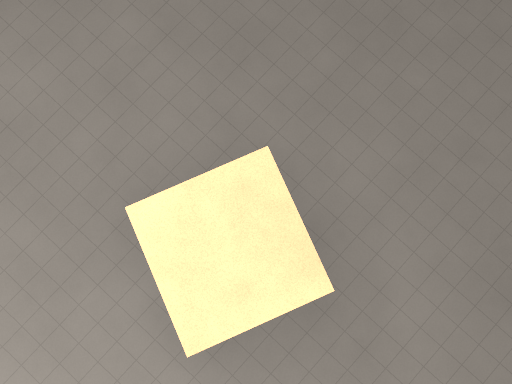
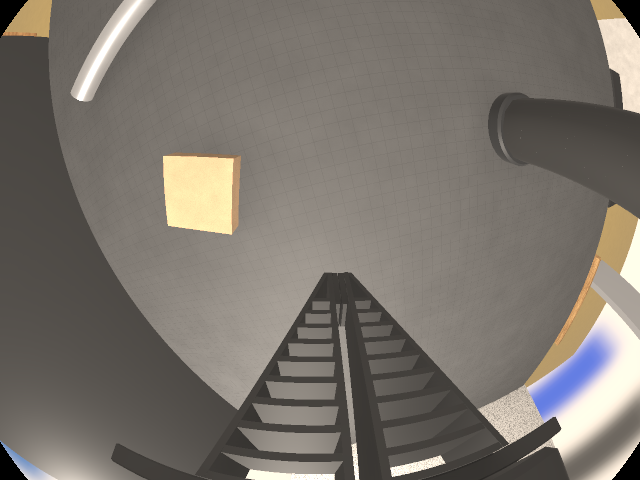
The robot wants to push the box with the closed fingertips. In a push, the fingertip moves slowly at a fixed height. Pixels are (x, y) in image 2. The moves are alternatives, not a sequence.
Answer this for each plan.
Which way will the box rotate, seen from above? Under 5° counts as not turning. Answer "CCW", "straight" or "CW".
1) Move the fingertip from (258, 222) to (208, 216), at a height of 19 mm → CW
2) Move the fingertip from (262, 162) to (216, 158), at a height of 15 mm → CCW
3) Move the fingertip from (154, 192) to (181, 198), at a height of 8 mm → CCW
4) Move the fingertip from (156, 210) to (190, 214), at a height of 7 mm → CCW
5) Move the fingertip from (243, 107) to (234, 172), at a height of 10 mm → CW
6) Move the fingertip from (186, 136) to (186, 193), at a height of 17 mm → CCW
